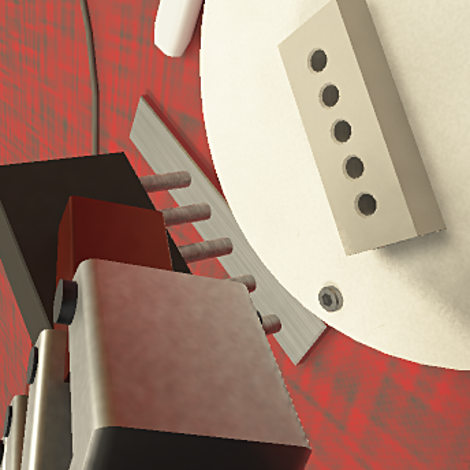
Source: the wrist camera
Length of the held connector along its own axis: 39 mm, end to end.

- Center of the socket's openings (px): [340, 131]
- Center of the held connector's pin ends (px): [226, 245]
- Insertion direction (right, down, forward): [0.90, -0.19, 0.38]
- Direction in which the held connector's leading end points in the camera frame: [0.89, -0.17, 0.42]
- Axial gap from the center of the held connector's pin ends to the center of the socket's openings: 36.2 mm
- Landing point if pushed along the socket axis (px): [373, 213]
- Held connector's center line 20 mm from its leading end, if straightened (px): [128, 267]
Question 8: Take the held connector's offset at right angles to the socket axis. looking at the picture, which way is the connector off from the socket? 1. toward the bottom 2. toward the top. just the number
1
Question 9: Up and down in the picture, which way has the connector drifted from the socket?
Down
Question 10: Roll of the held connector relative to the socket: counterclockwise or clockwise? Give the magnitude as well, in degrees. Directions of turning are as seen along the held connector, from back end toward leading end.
23° counterclockwise
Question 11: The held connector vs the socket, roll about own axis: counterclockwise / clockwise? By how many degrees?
23° counterclockwise
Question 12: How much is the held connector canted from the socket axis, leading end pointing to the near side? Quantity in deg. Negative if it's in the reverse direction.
-2
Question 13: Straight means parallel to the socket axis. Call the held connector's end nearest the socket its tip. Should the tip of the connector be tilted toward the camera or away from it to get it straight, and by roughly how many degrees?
Toward the camera, 2°
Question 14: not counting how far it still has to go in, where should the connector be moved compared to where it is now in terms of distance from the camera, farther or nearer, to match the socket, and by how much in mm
farther, 4.8 mm
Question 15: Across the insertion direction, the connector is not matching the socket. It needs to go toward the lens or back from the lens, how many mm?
Back from the lens, 4.8 mm.
